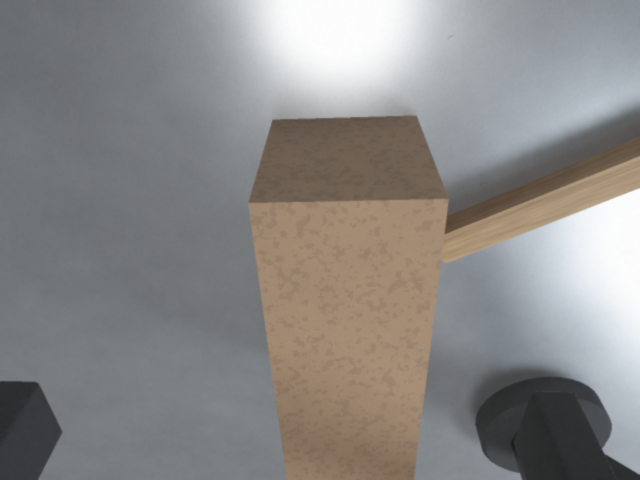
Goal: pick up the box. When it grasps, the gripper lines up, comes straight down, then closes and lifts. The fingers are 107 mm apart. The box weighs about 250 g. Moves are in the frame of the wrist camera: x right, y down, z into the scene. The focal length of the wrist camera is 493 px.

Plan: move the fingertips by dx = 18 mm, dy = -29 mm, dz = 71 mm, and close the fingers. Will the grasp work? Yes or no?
No

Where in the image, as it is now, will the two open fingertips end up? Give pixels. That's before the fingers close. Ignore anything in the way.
(205, 265) and (492, 270)

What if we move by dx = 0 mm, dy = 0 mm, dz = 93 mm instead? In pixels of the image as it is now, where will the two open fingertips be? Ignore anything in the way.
(173, 332) and (429, 336)

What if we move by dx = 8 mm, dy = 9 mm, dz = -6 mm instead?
(73, 459) and (567, 470)
